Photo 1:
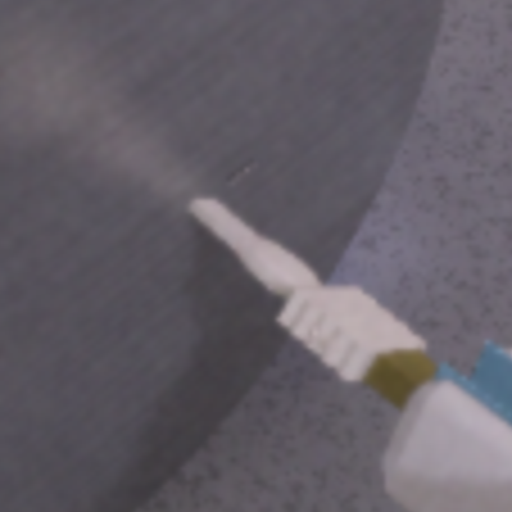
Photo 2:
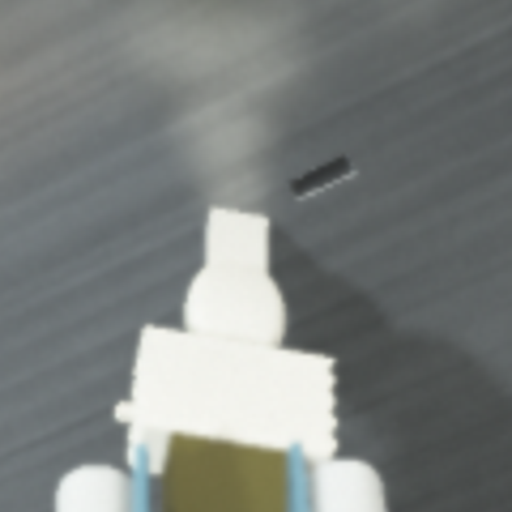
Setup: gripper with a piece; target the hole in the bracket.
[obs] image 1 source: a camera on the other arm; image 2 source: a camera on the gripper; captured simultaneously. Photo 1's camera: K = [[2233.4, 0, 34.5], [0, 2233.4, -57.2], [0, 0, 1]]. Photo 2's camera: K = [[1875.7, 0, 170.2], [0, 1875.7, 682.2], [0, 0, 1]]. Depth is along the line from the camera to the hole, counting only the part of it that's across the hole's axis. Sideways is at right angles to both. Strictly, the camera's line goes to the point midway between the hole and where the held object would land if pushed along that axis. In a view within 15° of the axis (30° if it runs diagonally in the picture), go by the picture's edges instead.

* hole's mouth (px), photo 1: (241, 170)
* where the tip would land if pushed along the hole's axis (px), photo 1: (199, 202)
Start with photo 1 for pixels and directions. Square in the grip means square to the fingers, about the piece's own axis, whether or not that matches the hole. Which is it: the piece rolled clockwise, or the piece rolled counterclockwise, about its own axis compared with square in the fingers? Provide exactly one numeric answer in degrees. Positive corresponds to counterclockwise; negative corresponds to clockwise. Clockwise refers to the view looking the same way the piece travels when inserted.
-11
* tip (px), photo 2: (237, 219)
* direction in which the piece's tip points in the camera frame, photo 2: [0.04, -0.71, 0.70]
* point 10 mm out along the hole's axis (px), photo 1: (311, 223)
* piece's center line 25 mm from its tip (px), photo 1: (374, 350)
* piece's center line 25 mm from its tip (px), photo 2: (231, 441)
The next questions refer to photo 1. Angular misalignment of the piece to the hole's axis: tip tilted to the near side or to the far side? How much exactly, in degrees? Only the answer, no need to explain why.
far side, 2 deg
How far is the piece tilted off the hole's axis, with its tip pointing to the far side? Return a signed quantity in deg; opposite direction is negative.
2
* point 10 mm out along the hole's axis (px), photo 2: (331, 256)
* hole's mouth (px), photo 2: (321, 178)
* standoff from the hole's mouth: 0.0002 m
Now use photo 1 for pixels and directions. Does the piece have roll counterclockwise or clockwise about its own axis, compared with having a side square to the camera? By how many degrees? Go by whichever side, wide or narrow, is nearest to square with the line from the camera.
Can't tell exactly from this view: probably between 21 deg clockwise and 34 deg counterclockwise. A closer look or another angle would help.
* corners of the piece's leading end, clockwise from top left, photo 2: (211, 206), (267, 217), (264, 231), (208, 220)
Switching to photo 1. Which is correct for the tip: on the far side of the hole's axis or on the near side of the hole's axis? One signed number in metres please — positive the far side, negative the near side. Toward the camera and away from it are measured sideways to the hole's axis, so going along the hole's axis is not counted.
-0.0034
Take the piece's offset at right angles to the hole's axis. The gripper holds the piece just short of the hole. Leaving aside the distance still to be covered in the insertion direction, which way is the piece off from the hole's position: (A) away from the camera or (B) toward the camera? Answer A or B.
B
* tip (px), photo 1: (201, 204)
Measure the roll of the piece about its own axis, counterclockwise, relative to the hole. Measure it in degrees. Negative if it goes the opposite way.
-39
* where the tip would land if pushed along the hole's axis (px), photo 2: (237, 217)
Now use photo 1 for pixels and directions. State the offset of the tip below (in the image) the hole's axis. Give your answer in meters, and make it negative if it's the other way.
0.0055
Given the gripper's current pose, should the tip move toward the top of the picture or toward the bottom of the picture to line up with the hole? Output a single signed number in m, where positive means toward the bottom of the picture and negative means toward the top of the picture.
-0.0055
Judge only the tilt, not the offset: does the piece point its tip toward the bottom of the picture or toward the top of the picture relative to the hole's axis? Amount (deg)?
up, 2 deg
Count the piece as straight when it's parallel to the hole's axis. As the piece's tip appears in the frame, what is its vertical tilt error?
Tip tilted up
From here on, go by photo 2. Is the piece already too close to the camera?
No
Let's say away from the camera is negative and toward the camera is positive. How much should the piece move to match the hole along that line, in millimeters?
+2.3 mm
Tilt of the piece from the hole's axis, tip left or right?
right
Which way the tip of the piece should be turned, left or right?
It should be turned to the left.
